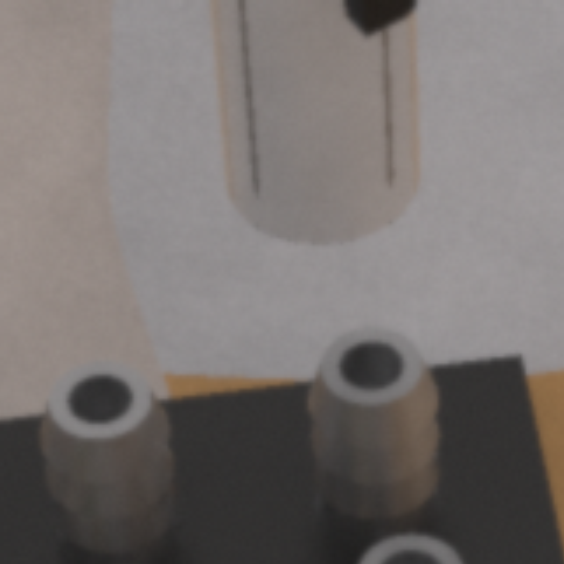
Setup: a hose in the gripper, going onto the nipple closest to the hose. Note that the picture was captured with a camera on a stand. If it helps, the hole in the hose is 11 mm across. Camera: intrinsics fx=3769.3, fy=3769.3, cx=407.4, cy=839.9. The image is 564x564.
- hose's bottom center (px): [323, 176]
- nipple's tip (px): [371, 365]
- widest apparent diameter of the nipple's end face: 102 px
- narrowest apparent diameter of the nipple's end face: 76 px
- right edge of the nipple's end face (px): [422, 363]
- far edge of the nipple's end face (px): [369, 327]
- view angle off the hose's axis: 44.8 degrees
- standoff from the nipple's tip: 16.2 mm
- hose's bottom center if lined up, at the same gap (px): [365, 225]
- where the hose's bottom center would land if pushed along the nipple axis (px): [331, 317]

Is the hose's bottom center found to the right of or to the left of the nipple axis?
left

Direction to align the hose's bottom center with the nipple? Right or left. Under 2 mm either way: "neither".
right

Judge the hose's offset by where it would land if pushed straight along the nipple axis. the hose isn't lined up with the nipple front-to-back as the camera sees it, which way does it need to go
forward, toward the camera
